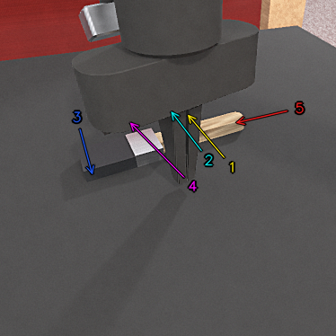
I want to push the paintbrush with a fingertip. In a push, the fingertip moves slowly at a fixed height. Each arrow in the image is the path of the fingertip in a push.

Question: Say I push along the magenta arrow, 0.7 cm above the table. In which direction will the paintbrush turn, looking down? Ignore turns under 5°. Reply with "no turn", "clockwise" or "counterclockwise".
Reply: clockwise
